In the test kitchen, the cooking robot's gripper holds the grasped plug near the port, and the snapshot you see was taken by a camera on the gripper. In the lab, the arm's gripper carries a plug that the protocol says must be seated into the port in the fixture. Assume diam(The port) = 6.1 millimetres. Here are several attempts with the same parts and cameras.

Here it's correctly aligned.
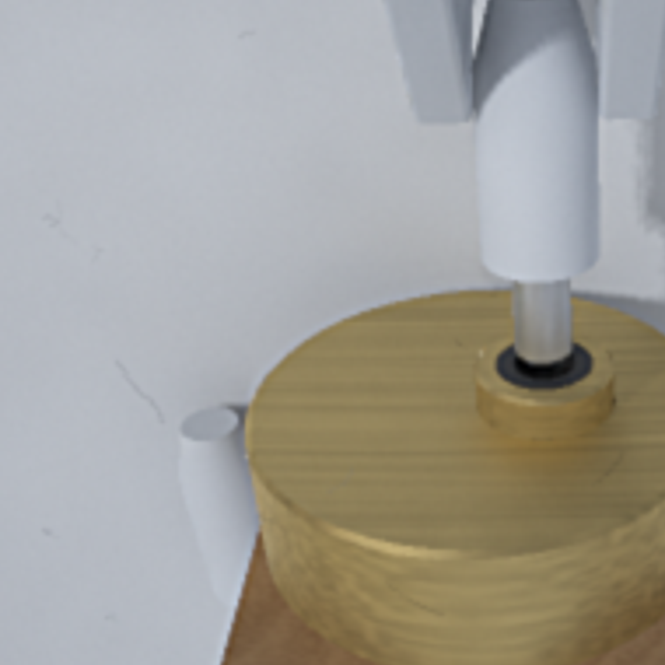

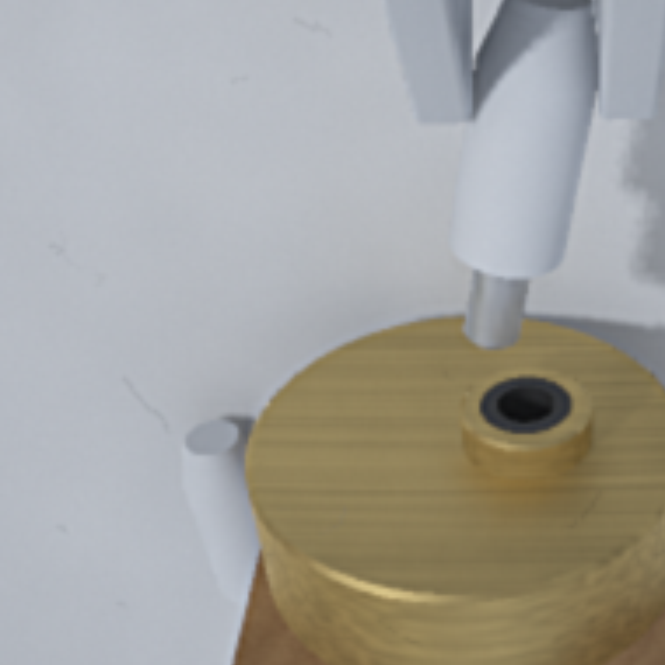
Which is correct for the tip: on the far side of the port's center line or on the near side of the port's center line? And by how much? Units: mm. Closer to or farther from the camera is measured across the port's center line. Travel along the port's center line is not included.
Near side, 0.7 mm
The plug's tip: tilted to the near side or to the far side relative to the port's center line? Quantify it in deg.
Far side, 1°
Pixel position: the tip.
[490, 338]
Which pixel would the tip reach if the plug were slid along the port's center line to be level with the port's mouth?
[495, 410]
